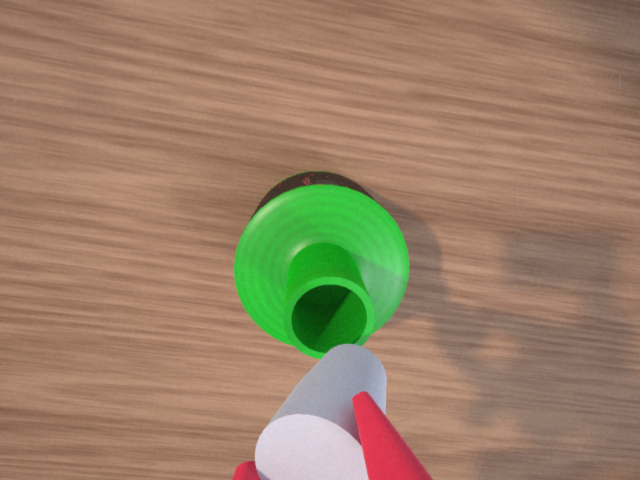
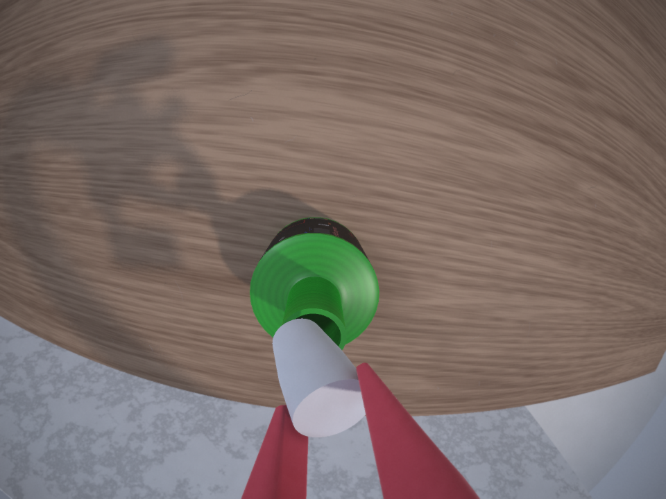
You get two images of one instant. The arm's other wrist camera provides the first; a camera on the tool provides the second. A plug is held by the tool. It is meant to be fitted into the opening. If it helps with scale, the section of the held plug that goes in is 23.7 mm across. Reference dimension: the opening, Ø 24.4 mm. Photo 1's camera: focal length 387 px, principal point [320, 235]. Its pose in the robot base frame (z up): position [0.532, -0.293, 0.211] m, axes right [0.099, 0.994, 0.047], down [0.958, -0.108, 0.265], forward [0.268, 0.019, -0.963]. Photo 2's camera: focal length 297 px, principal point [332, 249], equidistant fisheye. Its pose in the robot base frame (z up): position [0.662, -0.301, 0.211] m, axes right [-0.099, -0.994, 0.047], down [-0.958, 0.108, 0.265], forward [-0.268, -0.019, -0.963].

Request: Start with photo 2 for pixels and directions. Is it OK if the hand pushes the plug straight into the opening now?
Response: Not yet. Tilt the plug's back end 20.0° to the left and 2.8° nearer to the camera, pivoting on its tip. Move the plug 6.4 mm to the right and 8.7 mm further from the camera. Then slide it straight in.
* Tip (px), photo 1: [352, 375]
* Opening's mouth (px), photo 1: [329, 319]
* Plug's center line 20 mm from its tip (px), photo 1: [334, 418]
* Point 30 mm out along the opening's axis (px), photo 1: [337, 377]
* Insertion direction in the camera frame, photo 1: [-0.05, -0.26, 0.96]
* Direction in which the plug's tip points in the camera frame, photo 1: [0.29, -0.18, 0.94]
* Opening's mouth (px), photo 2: [313, 337]
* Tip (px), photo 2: [297, 340]
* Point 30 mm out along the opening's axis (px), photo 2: [312, 381]
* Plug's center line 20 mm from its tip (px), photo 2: [315, 374]
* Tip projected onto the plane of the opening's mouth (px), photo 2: [299, 319]
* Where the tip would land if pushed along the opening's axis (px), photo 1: [346, 344]

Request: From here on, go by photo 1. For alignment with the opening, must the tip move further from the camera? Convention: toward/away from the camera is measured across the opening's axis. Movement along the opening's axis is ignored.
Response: No

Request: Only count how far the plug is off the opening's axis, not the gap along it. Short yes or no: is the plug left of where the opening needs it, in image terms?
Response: No

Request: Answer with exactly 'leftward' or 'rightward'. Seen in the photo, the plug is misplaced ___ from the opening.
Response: rightward

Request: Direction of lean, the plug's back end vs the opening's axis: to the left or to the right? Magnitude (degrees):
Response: 18.5° left
